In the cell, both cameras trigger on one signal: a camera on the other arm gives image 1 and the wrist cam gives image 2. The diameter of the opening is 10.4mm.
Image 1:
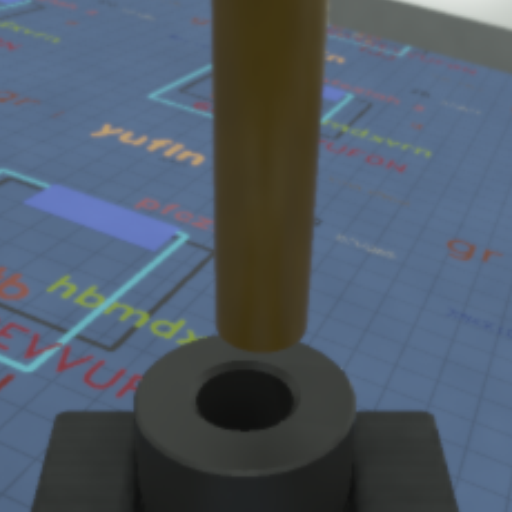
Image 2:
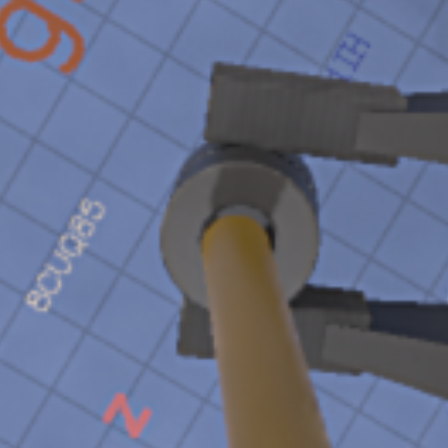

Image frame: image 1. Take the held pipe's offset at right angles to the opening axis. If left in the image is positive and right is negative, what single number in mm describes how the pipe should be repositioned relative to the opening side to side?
+2 mm
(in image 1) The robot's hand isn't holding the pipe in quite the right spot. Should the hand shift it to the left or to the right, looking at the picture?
It should shift it to the left.
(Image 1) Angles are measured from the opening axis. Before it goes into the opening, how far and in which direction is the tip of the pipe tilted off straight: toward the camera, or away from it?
6° away from the camera
